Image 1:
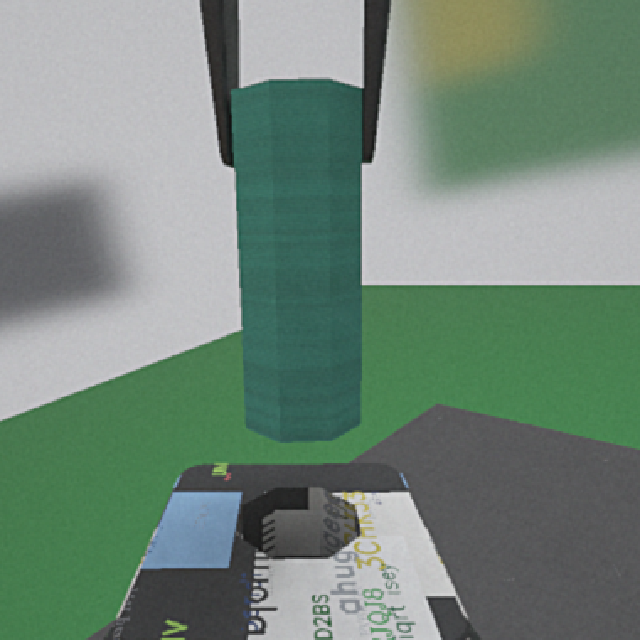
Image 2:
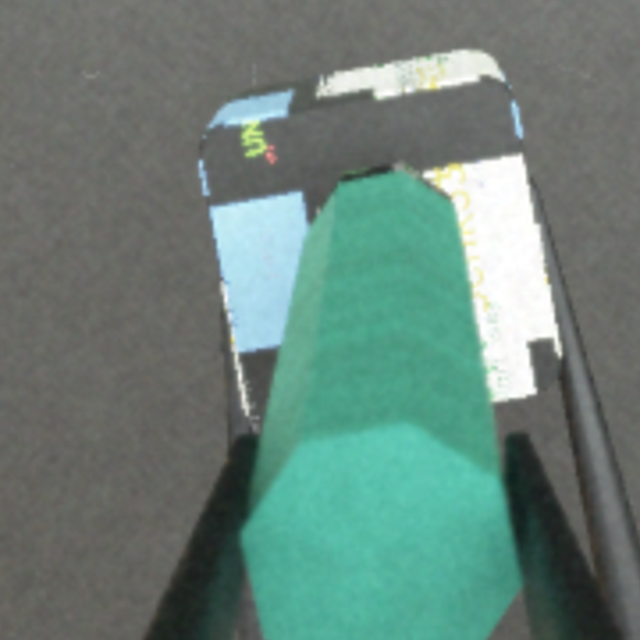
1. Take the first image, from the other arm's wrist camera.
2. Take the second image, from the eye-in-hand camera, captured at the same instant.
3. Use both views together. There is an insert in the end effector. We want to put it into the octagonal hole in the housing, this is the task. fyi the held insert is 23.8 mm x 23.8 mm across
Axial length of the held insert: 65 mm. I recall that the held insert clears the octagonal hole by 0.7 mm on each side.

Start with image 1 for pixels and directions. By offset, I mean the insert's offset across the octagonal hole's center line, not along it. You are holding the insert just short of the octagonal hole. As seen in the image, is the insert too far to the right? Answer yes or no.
Yes
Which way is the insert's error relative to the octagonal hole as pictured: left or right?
Right
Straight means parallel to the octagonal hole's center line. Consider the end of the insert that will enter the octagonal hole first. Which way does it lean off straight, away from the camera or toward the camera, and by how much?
Away from the camera, 2°
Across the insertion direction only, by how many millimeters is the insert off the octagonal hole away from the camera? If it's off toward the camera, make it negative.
+5.7 mm
